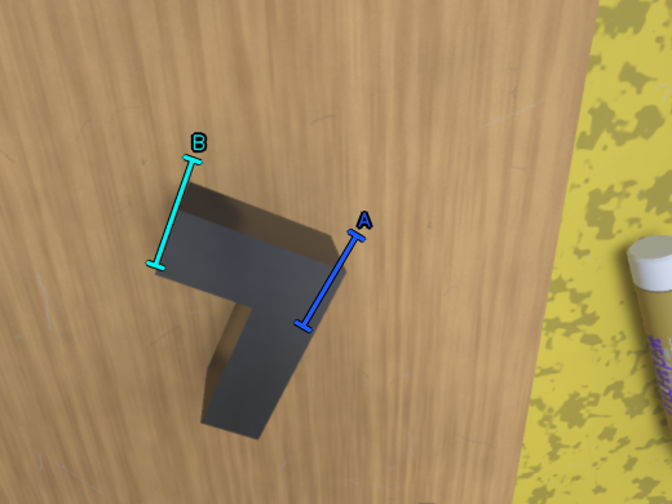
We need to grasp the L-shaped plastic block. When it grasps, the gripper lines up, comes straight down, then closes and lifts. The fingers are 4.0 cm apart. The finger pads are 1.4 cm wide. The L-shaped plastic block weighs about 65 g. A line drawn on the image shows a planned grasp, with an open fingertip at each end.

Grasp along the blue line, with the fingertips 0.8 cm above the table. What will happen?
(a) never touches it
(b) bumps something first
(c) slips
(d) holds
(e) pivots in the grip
b
